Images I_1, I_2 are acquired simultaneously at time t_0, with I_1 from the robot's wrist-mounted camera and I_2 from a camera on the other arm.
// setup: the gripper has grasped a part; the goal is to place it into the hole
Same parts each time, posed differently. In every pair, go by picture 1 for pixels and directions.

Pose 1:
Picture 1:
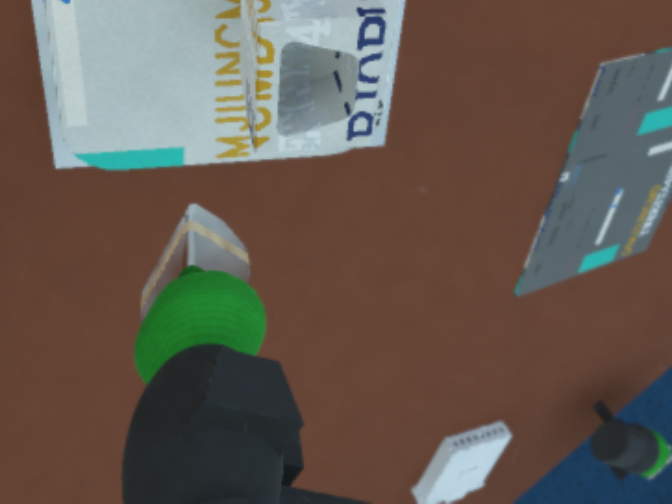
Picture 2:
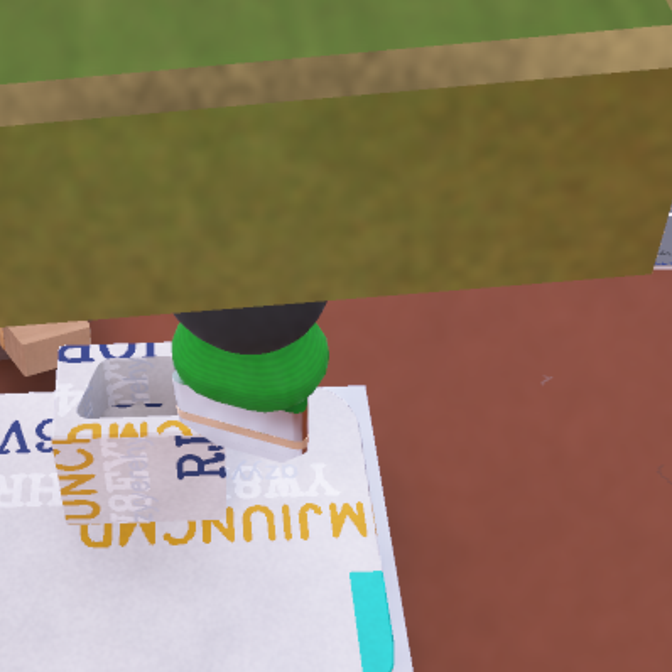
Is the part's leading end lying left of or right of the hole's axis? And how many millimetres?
Left, 18.9 mm
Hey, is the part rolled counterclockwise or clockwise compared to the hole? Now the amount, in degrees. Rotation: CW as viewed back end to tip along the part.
Clockwise, 24 degrees
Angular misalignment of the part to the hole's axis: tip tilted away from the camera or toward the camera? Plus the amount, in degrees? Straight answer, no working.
Away, 4 degrees

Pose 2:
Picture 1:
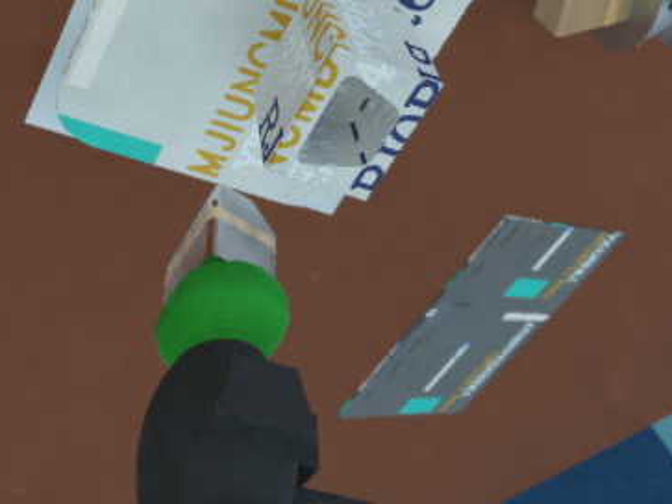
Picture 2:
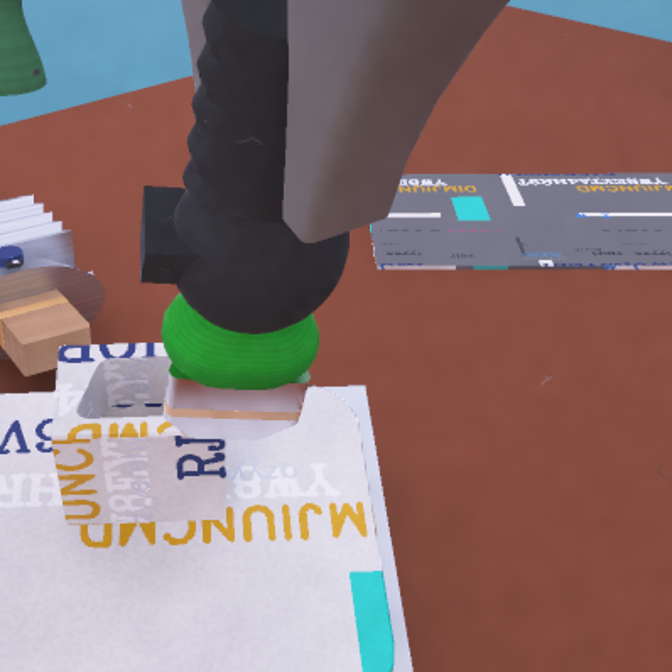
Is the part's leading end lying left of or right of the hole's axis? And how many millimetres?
Left, 18.6 mm
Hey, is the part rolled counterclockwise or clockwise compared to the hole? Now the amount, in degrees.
Counterclockwise, 1 degree
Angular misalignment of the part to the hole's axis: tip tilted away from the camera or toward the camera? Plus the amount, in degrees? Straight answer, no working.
Toward, 5 degrees

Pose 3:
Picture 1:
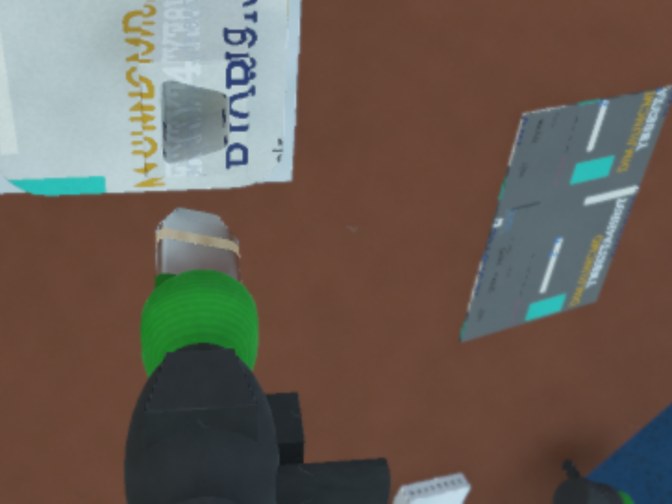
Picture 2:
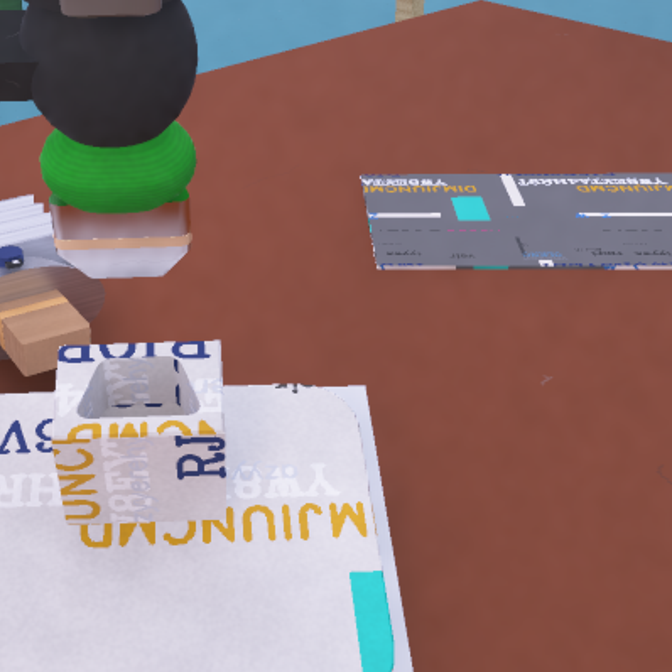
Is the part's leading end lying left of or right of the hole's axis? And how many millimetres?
0.0 mm
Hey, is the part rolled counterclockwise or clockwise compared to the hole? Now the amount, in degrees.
0 degrees
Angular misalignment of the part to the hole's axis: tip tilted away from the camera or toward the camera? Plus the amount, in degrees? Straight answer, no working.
0 degrees

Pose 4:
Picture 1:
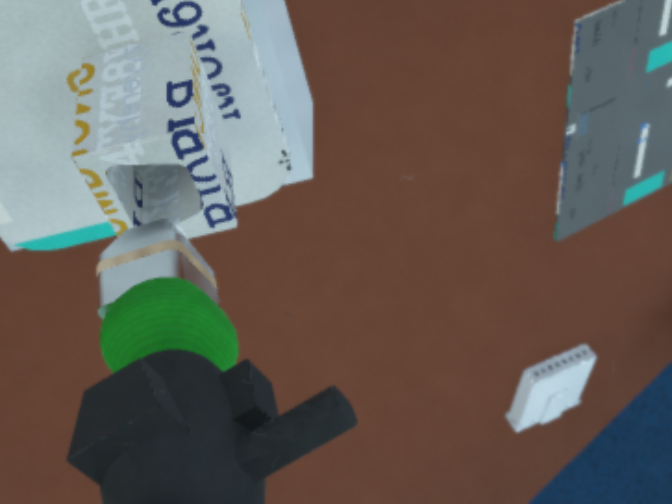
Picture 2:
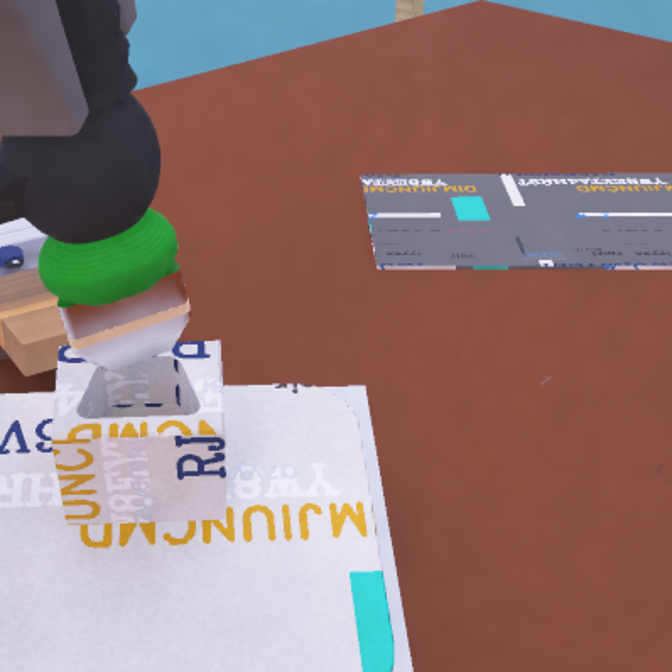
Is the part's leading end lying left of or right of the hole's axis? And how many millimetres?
Right, 0.1 mm
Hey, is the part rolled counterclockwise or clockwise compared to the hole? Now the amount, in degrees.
Counterclockwise, 16 degrees
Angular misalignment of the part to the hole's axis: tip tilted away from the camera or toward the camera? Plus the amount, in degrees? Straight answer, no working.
Away, 10 degrees

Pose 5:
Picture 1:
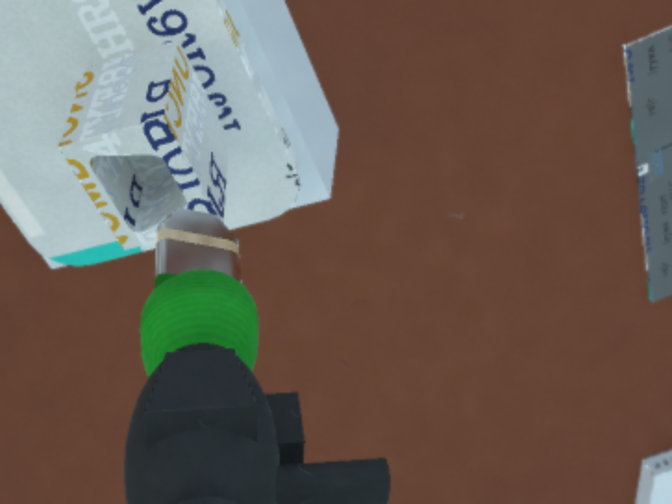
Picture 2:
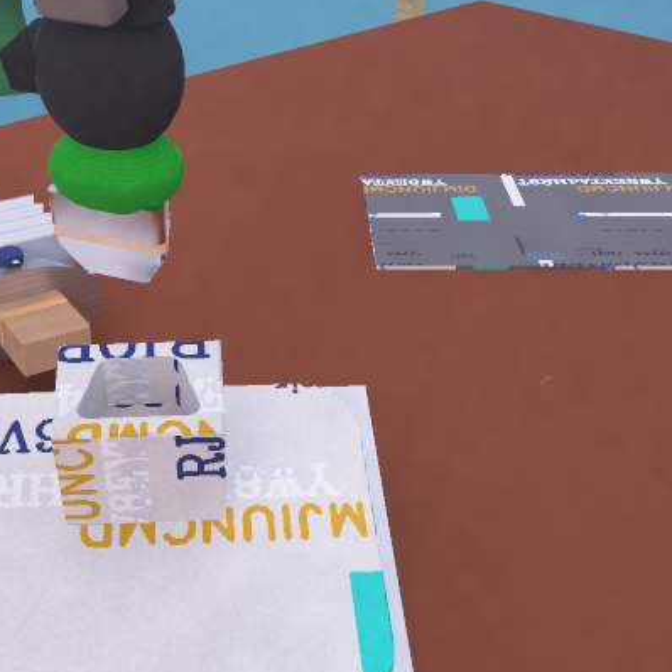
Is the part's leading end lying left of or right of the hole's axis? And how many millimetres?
Right, 8.5 mm
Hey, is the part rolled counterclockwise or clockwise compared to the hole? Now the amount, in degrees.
Clockwise, 22 degrees
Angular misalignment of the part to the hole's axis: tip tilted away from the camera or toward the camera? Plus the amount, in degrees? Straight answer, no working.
Away, 3 degrees

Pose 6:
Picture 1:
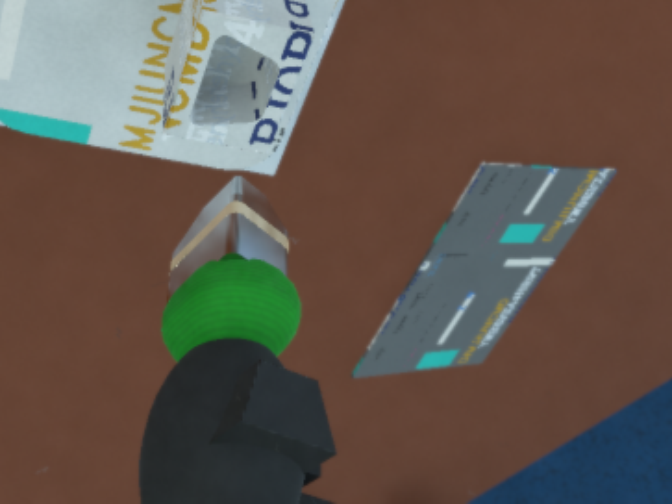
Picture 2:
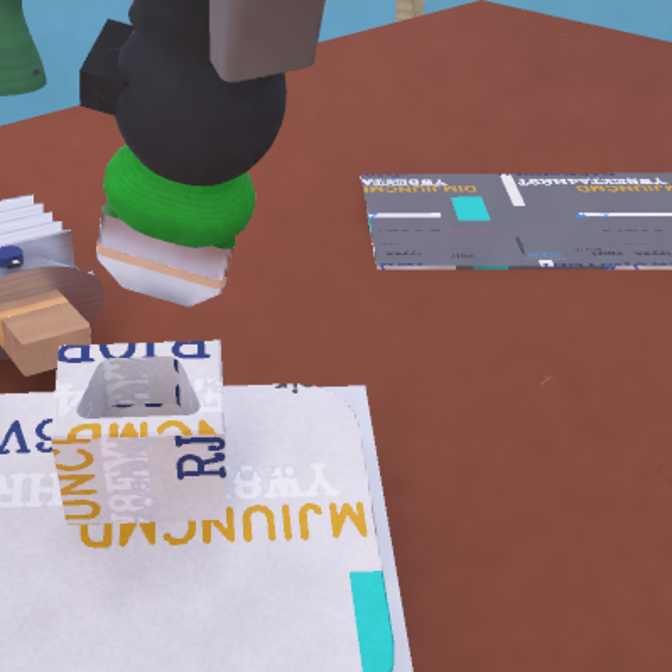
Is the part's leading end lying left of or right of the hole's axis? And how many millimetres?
Left, 1.4 mm
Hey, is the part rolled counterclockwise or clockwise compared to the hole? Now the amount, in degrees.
Clockwise, 15 degrees
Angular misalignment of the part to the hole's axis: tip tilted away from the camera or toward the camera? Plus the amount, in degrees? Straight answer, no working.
Toward, 8 degrees
